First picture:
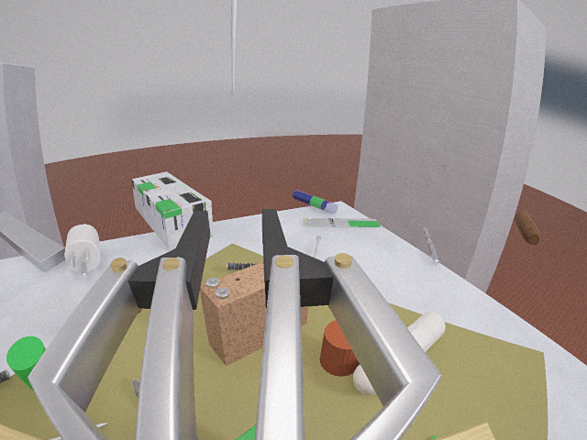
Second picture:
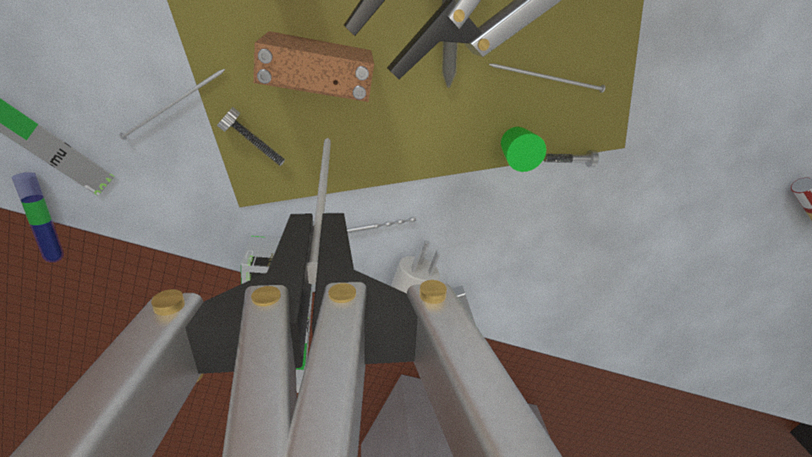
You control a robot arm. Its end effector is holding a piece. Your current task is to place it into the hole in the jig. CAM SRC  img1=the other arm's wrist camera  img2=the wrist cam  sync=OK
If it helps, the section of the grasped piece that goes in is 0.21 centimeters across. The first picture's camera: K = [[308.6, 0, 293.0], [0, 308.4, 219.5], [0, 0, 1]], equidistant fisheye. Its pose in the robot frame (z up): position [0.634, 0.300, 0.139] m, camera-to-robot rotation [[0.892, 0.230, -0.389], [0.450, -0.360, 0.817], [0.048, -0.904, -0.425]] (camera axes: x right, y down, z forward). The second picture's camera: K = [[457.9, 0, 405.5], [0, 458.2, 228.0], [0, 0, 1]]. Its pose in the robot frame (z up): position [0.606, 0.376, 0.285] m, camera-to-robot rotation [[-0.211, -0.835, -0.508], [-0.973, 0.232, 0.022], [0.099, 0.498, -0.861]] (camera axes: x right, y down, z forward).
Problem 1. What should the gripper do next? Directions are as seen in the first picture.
It's lined up and straight, so guide it straight in.

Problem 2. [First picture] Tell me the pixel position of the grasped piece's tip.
x=233, y=96

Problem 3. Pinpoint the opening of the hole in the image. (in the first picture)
x=237, y=278

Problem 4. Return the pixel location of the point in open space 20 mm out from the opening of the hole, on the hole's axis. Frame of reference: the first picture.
x=235, y=243

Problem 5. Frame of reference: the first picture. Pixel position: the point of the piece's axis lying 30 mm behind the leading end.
x=233, y=22

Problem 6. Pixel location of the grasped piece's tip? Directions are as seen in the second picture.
x=327, y=138

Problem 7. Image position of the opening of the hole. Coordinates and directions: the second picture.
x=335, y=82

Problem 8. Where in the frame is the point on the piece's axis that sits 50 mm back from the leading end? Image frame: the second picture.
x=320, y=209

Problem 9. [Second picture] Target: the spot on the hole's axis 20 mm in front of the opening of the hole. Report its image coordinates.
x=334, y=92

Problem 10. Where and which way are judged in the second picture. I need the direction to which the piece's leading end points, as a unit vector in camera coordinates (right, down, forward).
[-0.11, -0.52, 0.85]

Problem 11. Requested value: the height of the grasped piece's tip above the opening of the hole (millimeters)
85 mm

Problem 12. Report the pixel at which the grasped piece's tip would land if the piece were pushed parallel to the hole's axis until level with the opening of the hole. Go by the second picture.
x=336, y=82

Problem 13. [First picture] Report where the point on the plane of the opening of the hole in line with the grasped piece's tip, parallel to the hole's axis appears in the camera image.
x=237, y=279
